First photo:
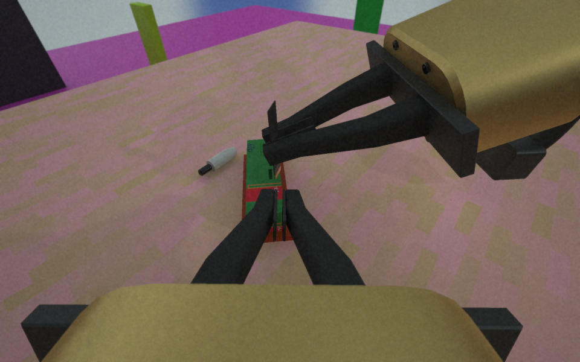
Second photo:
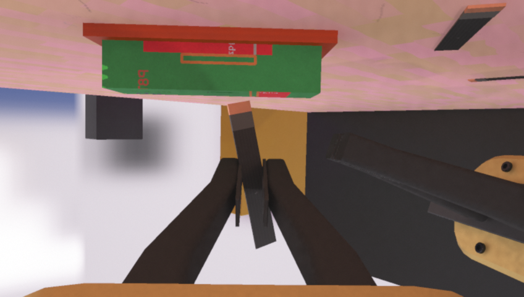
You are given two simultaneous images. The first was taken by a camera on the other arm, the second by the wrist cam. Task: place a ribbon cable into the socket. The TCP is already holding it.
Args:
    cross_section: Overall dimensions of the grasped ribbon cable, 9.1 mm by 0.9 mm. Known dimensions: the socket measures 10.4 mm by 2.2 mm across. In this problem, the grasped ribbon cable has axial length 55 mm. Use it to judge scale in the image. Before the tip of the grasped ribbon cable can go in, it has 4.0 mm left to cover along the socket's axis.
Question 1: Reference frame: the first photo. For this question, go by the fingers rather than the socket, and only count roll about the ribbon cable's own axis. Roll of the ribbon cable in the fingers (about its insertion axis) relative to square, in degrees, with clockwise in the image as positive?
28°
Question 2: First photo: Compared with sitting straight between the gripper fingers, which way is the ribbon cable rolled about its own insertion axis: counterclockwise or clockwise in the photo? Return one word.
clockwise
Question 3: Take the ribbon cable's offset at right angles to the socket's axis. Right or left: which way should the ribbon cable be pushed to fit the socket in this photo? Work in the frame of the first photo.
It should be pushed to the left.
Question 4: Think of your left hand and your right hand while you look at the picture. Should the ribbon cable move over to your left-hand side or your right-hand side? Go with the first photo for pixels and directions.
It should move over to the left-hand side.
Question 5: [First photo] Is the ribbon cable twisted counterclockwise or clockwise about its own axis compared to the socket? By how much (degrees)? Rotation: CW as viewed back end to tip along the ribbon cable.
27 degrees clockwise
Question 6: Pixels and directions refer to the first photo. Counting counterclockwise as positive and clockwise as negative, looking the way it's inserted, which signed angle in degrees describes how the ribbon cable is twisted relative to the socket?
-27°
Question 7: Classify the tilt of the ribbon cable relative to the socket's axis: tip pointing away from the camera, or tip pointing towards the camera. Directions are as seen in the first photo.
Away
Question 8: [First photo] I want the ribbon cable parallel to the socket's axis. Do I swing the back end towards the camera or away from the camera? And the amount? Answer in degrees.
12 degrees away
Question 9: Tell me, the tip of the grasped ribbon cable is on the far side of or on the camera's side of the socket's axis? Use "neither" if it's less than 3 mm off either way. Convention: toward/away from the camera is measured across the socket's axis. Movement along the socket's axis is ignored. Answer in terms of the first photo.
Camera's side
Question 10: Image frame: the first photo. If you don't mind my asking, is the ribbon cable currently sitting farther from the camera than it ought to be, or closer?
closer
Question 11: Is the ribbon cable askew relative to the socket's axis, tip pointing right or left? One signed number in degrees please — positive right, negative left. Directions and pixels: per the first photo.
+2
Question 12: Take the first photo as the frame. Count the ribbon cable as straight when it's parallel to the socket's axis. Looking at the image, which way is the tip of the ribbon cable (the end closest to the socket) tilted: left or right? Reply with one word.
right
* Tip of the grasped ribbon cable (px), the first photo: (277, 174)
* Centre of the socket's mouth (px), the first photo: (270, 173)
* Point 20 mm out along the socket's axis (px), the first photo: (268, 149)
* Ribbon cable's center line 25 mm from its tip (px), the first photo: (275, 148)
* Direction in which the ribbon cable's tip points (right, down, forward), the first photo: [0.03, 0.59, 0.81]
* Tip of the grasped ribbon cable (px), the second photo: (238, 102)
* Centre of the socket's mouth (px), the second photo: (224, 92)
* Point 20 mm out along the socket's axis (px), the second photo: (223, 144)
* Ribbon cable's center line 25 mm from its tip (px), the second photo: (251, 168)
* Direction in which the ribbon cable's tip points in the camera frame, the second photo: [-0.19, -0.98, -0.10]
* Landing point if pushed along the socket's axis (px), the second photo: (238, 91)
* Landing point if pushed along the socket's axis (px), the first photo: (277, 178)
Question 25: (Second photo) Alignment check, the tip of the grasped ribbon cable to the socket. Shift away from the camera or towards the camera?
Away
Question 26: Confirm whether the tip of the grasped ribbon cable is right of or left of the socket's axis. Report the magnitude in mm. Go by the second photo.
5 mm right
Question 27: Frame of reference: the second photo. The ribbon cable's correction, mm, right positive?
-5 mm
